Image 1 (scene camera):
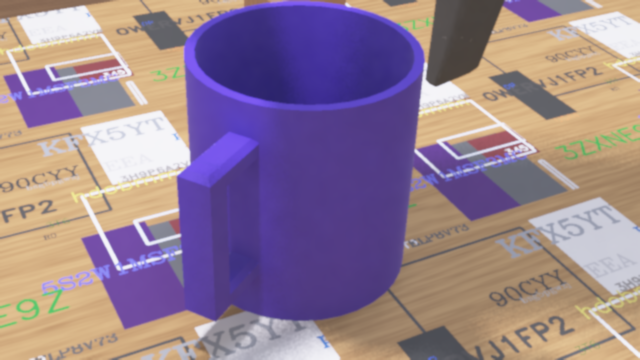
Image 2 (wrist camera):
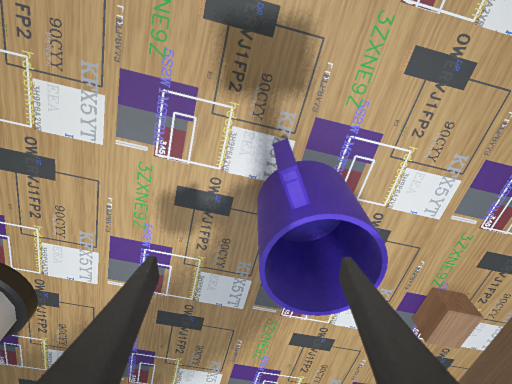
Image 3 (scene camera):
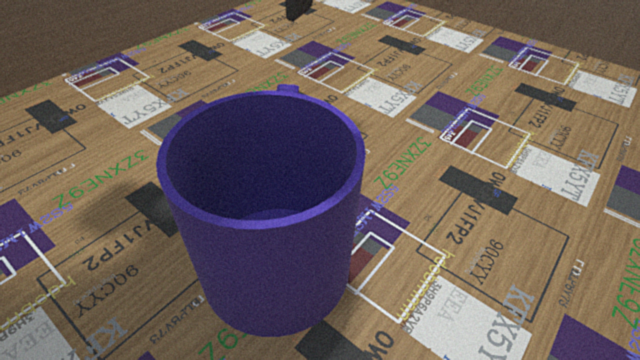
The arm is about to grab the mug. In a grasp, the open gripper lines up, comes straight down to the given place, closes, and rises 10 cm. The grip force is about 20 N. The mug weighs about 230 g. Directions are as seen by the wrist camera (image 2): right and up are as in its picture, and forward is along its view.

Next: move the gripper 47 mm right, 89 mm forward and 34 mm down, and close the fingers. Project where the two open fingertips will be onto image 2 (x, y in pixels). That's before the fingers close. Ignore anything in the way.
[255, 284] and [371, 284]

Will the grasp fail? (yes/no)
yes

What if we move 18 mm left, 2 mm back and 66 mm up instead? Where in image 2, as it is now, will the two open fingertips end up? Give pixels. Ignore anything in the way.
[119, 128] and [304, 130]

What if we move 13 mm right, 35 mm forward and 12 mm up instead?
[198, 232] and [347, 232]

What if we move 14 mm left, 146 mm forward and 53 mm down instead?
[190, 287] and [285, 287]

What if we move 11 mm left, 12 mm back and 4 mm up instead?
[125, 264] and [322, 264]
